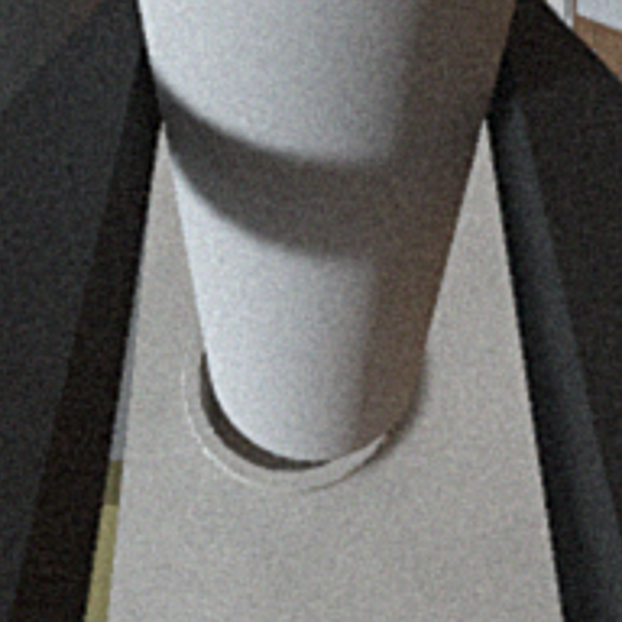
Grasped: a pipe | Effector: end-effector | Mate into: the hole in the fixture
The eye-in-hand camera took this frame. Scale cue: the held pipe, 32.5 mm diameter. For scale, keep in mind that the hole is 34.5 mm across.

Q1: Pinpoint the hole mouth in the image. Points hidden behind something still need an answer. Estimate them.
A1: (292, 375)

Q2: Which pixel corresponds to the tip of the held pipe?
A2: (314, 354)

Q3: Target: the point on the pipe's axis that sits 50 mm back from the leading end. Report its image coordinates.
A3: (318, 226)

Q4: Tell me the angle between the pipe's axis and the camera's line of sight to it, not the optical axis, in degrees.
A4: 17.7°

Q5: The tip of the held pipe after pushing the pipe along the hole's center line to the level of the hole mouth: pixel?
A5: (330, 417)

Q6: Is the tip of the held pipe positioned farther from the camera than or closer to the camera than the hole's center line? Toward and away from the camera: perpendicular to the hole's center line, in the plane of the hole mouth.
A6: Closer

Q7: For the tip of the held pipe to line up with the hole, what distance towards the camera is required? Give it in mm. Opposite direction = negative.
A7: -9.3

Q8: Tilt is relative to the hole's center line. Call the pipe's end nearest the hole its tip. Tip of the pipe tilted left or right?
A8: Left

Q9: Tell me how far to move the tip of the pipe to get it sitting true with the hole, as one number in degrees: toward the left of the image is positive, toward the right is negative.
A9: -4.9°
